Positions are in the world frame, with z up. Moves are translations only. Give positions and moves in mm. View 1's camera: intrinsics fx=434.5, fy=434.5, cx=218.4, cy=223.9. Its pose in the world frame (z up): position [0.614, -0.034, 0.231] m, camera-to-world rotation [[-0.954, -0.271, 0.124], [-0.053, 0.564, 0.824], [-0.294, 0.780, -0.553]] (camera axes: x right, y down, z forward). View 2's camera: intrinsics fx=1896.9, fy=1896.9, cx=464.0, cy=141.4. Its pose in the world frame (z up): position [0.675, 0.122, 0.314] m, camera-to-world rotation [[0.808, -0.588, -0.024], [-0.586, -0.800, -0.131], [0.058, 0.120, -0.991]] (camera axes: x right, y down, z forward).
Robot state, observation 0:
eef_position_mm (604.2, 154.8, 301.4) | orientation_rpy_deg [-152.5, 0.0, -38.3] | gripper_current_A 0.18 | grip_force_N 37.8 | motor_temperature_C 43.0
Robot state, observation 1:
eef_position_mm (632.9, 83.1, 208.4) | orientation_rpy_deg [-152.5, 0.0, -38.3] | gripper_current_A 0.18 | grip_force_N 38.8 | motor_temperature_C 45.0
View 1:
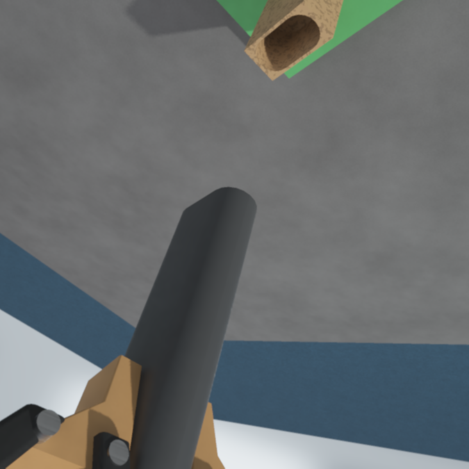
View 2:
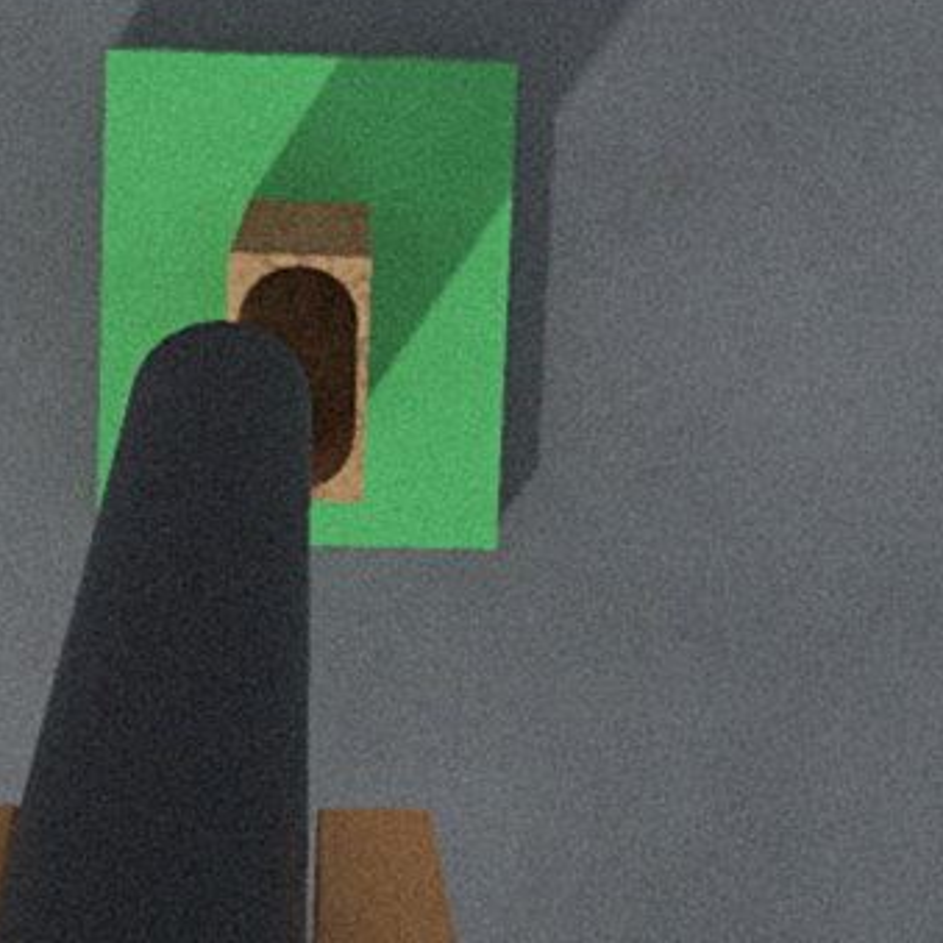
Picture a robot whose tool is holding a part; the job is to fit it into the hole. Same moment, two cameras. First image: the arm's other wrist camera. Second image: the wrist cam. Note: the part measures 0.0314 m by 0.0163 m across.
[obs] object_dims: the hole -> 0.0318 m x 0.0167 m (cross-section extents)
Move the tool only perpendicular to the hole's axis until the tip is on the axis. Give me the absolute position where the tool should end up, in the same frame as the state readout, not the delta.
(629.4, 70.9, 208.4)
